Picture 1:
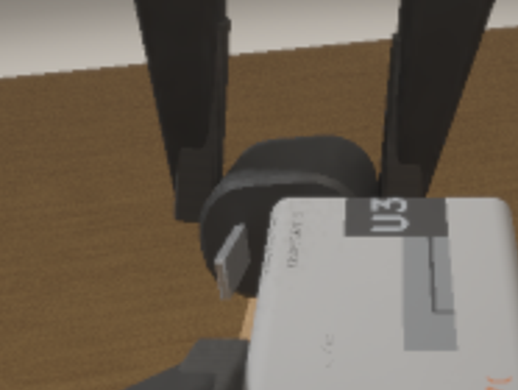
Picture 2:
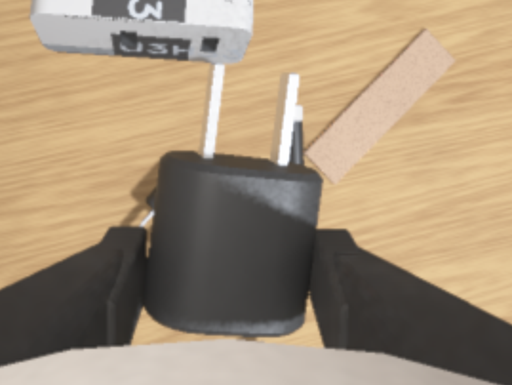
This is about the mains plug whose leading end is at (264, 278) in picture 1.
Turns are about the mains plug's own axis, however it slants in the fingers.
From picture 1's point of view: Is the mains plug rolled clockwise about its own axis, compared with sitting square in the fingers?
No
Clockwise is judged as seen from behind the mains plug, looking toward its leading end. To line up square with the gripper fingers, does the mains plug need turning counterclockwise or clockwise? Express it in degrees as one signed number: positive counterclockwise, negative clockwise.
11
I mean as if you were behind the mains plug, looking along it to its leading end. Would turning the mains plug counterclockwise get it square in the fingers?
Yes
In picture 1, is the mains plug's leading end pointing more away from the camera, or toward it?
Toward
